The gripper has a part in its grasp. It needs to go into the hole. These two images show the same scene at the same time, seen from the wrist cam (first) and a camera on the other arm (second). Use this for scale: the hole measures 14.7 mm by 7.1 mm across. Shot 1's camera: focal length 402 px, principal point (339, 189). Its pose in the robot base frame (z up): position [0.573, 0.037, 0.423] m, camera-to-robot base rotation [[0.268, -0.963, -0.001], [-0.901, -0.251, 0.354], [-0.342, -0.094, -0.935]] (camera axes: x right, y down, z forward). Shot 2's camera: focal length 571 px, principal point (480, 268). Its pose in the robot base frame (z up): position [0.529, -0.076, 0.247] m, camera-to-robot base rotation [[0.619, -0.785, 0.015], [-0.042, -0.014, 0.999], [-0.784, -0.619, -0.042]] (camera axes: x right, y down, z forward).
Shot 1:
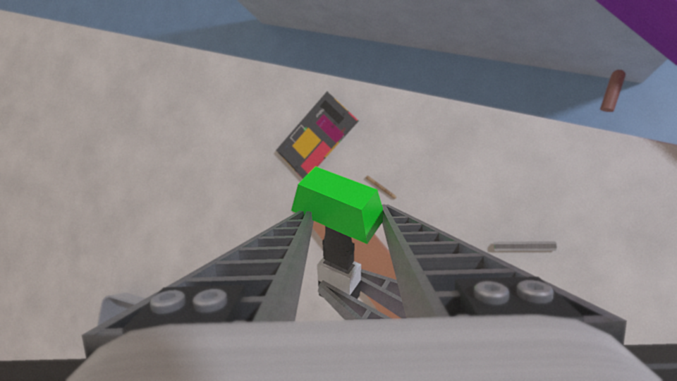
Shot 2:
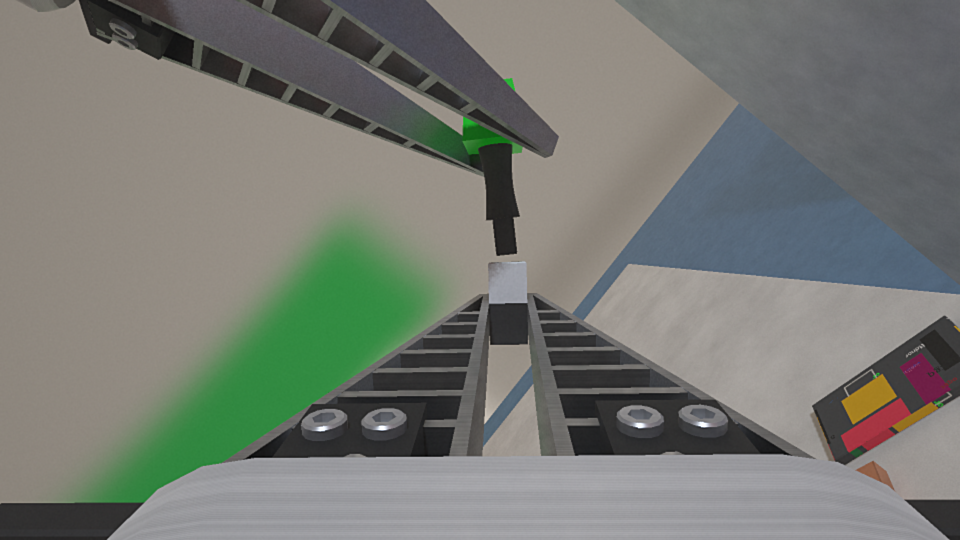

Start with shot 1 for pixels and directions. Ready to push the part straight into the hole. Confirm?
No. Swing the part's back end 5.7° away from the camera, pivoting on its tip. Then slide it straight in.
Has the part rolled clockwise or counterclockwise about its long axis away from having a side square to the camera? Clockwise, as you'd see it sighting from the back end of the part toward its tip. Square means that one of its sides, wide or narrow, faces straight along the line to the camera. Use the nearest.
clockwise
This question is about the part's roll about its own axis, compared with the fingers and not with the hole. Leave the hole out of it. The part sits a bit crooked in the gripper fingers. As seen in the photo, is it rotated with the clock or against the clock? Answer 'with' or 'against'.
with
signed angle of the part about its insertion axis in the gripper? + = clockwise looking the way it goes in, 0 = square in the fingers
+31.2°
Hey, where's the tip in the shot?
(338, 260)
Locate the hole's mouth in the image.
(338, 263)
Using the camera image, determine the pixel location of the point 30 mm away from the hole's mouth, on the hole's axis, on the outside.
(338, 217)
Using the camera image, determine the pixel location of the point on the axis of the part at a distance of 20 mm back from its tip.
(338, 233)
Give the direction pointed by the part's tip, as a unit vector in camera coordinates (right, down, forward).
[0.01, 0.74, 0.67]
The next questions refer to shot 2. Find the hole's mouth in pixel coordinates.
(507, 261)
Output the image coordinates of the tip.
(506, 254)
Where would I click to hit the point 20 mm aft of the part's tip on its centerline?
(499, 188)
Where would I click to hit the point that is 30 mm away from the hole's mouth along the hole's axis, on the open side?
(504, 163)
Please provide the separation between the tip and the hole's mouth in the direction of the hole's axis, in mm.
2.4 mm
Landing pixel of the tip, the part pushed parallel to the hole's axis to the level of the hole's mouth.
(507, 261)
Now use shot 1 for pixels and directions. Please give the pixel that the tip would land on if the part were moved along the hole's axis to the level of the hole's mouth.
(338, 263)
